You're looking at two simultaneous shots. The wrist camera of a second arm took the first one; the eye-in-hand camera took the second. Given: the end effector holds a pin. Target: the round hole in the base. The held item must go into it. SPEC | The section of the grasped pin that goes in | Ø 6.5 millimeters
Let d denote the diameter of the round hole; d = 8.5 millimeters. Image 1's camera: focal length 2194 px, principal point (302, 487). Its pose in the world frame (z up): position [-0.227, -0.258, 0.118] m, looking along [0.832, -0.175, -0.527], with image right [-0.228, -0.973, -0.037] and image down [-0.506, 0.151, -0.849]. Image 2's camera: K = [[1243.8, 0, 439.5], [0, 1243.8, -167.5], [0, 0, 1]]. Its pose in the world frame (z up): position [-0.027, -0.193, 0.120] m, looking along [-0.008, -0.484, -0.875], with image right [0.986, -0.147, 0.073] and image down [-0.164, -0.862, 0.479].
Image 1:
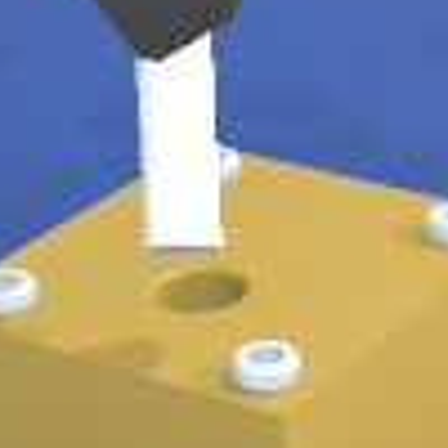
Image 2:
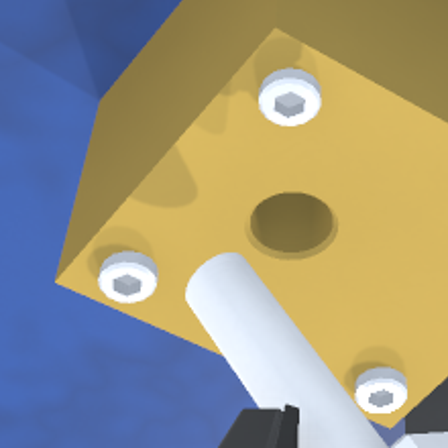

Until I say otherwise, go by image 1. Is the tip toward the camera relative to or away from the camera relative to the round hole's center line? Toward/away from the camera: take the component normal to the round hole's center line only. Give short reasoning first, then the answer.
Image 1: tip at (184, 248), round hole at (198, 288)
Image 2: tip at (216, 280), round hole at (291, 226)
Let g be the gap along the axis, d the offset away from image 1's camera, and s the offset to the right in image 1
s ≈ -1.0 mm
In image 1 it looks 3.5 mm out along the axis: 0.9 g + 0.45 d = 3.5
In image 2 it looks -6.9 mm across the axis (right is positive): 1.0 d + 0.08 s = -6.9
Solving: g = 7.3 mm, d = -6.8 mm
Final answer: toward

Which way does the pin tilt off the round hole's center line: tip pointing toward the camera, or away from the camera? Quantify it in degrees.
toward, 32°

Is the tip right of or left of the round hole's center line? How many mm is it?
left, 1.0 mm
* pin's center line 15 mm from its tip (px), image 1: (174, 76)
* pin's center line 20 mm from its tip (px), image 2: (328, 435)
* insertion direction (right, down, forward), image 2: [-0.07, -0.48, 0.87]
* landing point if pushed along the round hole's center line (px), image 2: (222, 222)
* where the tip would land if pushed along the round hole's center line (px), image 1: (189, 324)
